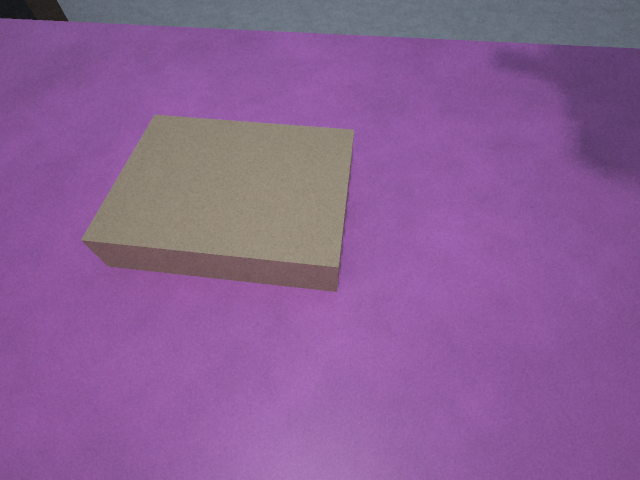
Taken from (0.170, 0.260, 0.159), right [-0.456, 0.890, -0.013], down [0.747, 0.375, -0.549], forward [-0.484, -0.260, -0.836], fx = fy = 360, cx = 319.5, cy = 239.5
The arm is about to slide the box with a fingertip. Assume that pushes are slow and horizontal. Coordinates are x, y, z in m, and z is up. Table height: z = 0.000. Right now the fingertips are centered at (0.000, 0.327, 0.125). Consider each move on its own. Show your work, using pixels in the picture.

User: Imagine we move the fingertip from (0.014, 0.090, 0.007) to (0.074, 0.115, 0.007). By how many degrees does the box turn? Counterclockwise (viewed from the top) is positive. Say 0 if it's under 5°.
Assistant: Center of mass: (236, 194)
Path: (205, 98) to (178, 167)
Looking along the push, its line passes 0.041 m right of the center of mass.
Pushing on the right turns it counterclockwise.
Answer: 21

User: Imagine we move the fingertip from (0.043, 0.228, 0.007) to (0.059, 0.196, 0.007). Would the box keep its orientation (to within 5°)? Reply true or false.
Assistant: Center of mass: (236, 194)
Path: (376, 198) to (312, 198)
Looking along the push, its line passes 0.003 m right of the center of mass.
That leaves almost no lever to turn it.
Answer: true

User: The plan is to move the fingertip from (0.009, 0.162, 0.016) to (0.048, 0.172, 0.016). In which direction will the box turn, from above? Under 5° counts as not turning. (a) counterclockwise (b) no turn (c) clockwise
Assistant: Center of mass: (236, 194)
Path: (301, 113) to (282, 159)
Looking along the push, its line passes 0.017 m left of the center of mass.
Pushing on the left turns it clockwise.
Answer: c

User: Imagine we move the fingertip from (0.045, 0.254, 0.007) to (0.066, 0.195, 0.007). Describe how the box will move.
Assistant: Center of mass: (236, 194)
Path: (422, 217) to (304, 206)
The line of the push goes through the center of mass.
That leaves almost no lever to turn it.
Answer: It slides along with almost no turn.
